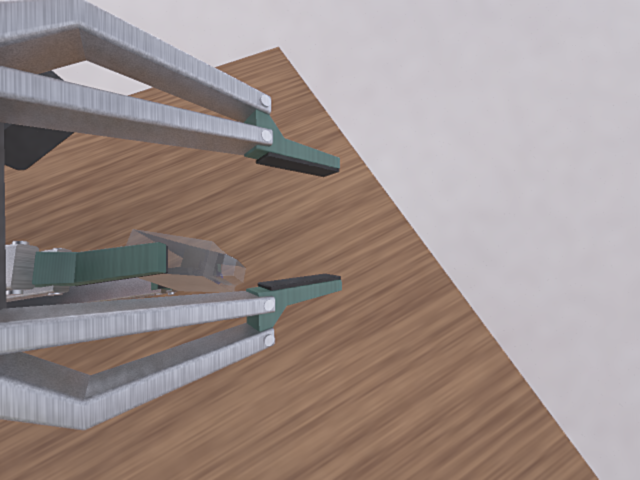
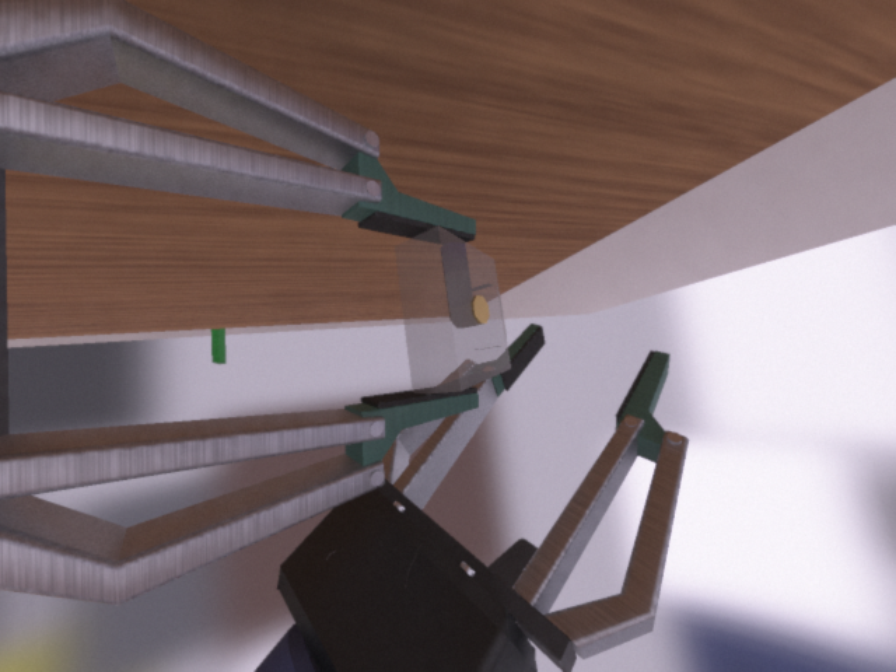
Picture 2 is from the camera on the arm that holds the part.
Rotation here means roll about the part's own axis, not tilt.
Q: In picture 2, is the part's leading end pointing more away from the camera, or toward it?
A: away
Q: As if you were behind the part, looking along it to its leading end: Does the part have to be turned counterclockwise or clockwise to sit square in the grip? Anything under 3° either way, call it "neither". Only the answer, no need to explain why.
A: clockwise
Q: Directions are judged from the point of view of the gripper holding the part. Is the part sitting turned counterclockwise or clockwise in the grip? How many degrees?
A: counterclockwise, 9°
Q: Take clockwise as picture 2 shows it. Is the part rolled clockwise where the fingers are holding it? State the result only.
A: no
